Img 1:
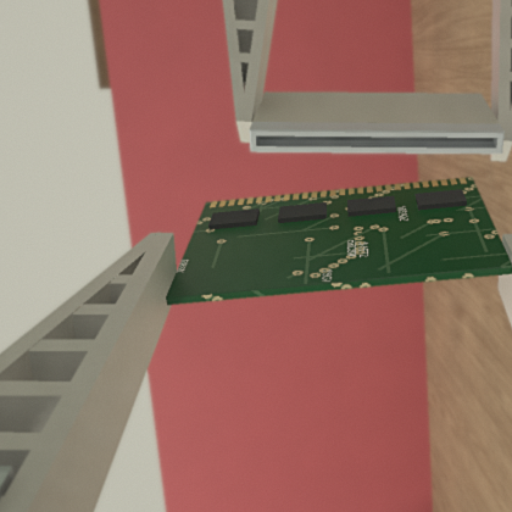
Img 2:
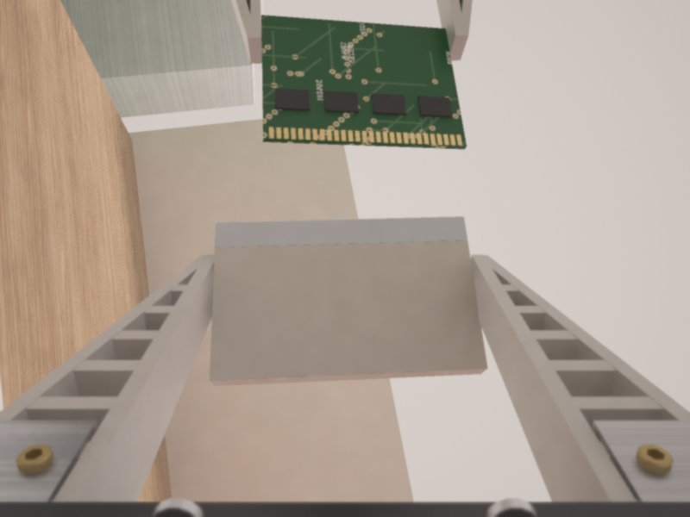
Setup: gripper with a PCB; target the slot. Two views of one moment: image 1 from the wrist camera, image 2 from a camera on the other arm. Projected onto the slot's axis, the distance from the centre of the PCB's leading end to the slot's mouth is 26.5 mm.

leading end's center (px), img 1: (338, 192)
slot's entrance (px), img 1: (376, 142)
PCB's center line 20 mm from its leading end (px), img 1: (338, 227)
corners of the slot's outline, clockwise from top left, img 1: (255, 135), (497, 137), (496, 148), (256, 146)
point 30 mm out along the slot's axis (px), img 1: (380, 183)
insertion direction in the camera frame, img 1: [0.01, -0.41, 0.91]
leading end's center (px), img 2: (367, 144)
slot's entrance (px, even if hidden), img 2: (341, 223)
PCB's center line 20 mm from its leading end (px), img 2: (362, 88)
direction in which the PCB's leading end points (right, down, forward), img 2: [0.07, 0.92, -0.40]
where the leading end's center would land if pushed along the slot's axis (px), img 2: (374, 229)
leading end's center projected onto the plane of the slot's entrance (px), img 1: (339, 155)
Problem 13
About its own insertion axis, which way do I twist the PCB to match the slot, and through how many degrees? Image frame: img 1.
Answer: Clockwise, through 6 degrees.
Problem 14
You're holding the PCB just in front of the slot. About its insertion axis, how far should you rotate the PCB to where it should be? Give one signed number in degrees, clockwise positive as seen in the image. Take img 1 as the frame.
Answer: +6°
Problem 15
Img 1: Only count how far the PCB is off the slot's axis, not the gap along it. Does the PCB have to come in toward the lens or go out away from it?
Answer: in
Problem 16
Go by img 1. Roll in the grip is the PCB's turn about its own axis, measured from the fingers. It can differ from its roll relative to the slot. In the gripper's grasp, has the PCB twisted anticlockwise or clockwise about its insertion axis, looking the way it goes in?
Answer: Anticlockwise
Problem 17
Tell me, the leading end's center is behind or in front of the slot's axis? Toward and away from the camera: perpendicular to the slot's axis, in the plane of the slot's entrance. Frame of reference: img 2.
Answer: behind
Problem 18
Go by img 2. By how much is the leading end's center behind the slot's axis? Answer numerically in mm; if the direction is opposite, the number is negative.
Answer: 4.4
